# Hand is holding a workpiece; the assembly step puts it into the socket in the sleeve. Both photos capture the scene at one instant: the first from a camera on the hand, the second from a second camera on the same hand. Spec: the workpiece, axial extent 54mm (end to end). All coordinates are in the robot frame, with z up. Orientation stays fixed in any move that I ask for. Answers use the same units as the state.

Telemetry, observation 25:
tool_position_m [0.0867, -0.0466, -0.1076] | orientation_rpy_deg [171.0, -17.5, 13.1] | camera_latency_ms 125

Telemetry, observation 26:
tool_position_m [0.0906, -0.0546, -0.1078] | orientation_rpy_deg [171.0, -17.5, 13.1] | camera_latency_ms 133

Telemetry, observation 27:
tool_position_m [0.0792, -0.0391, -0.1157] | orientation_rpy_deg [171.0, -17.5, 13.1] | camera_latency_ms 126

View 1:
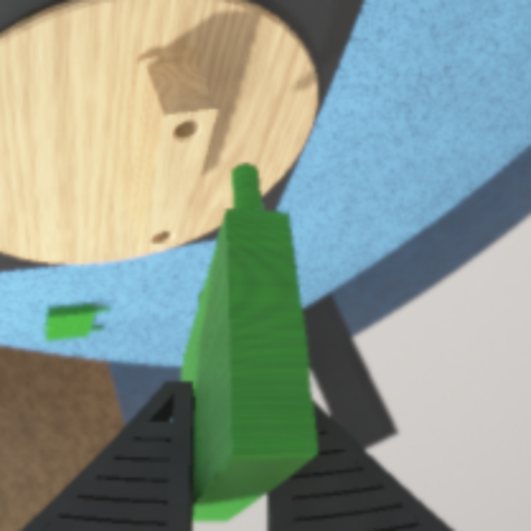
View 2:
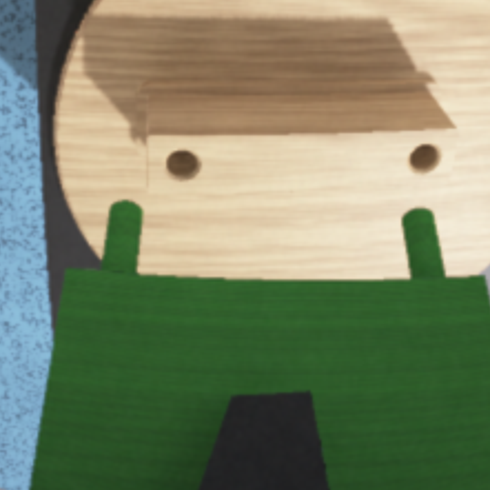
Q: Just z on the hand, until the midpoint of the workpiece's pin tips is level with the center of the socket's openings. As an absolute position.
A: [0.0792, -0.0391, -0.1366]

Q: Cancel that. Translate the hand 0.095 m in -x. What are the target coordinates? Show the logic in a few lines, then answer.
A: Now at [0.0792, -0.0391, -0.1157]
Move by [-0.0950, 0.0000, 0.0000]
x: 0.0792 - 0.0950 = -0.0158
y: -0.0391 + 0.0000 = -0.0391
z: -0.1157 + 0.0000 = -0.1157
So: [-0.0158, -0.0391, -0.1157]

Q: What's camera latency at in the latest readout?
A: 126 ms
